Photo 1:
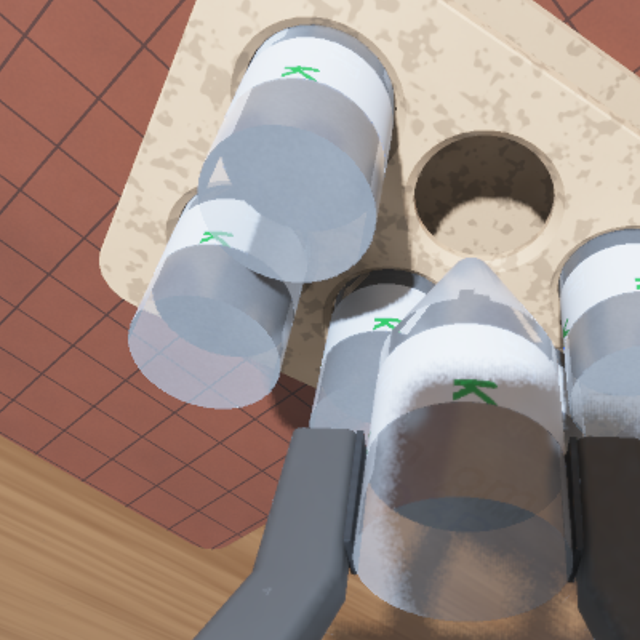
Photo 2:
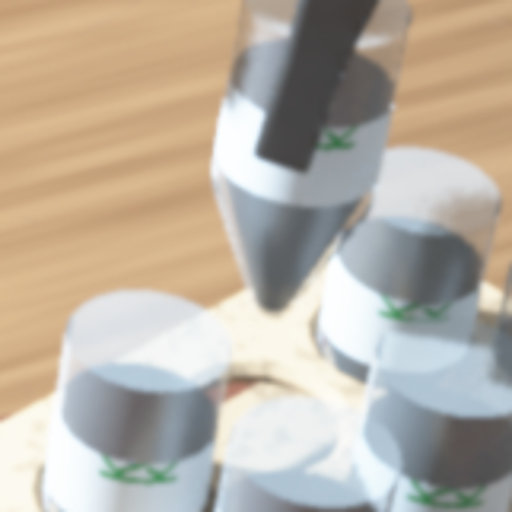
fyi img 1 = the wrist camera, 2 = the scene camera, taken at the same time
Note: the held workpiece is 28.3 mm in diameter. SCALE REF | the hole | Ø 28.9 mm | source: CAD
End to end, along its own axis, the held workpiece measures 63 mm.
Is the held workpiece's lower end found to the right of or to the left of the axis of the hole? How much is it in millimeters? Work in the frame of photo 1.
2 mm left

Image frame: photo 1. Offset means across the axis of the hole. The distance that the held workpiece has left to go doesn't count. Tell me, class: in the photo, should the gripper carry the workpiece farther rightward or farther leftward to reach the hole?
It should carry it farther rightward.

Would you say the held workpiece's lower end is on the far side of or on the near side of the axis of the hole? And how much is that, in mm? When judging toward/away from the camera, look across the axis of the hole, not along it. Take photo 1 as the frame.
2 mm to the near side
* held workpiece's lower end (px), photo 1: [471, 273]
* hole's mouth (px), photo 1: [483, 206]
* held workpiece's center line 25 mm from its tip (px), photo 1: [468, 367]
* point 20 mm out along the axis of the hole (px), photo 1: [482, 265]
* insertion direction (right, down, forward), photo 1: [0.05, -0.73, 0.68]
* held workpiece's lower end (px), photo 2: [271, 305]
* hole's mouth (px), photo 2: [264, 414]
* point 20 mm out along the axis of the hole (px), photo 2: [280, 327]
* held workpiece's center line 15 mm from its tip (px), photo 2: [284, 237]
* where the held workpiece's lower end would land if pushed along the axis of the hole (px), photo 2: [250, 419]
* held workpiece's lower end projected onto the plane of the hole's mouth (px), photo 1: [473, 196]

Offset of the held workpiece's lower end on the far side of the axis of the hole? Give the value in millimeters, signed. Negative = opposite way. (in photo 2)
-2

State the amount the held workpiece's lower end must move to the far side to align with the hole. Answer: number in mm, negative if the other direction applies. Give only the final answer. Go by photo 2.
2
